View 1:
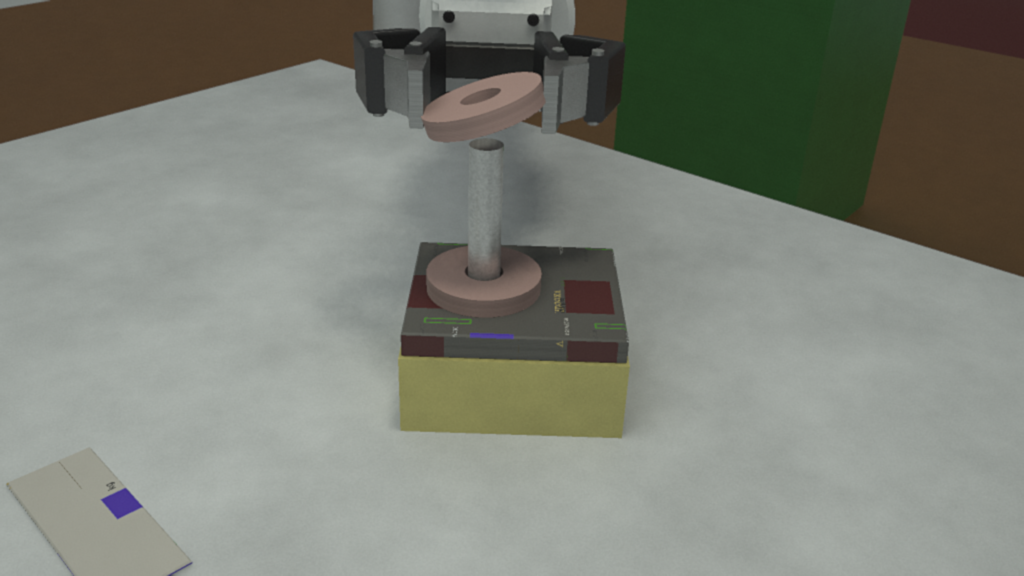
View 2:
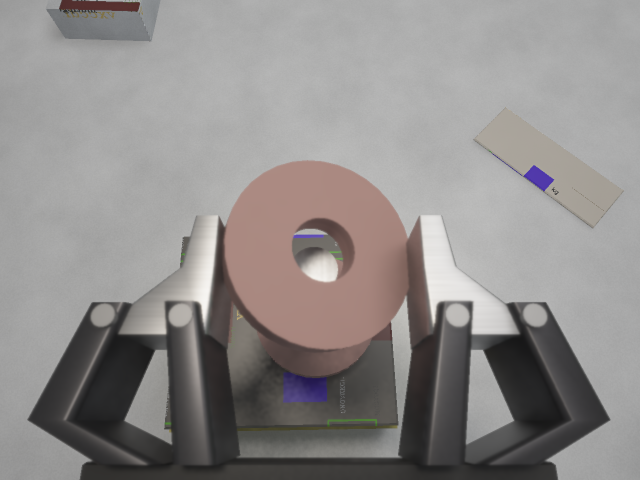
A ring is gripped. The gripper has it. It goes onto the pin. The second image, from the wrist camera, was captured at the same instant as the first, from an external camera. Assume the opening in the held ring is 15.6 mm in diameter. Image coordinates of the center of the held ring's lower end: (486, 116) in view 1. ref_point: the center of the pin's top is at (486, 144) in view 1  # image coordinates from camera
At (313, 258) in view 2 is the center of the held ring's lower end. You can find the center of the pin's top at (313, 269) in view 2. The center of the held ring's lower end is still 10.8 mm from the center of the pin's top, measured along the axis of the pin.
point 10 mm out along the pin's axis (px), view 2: (313, 257)
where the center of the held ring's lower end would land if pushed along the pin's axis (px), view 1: (486, 143)
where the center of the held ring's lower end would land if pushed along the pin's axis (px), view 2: (314, 271)
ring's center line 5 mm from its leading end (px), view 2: (320, 252)

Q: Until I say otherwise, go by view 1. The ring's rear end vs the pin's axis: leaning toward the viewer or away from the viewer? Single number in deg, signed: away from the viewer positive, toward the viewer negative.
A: 3

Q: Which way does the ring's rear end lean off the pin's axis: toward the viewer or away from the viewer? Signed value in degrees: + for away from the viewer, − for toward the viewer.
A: 3
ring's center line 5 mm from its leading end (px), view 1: (482, 103)

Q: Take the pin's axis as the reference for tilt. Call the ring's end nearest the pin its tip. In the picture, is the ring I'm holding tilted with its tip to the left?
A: No

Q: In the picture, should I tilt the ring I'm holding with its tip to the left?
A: Yes

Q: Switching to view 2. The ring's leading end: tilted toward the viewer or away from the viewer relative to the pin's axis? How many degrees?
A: away, 3 degrees
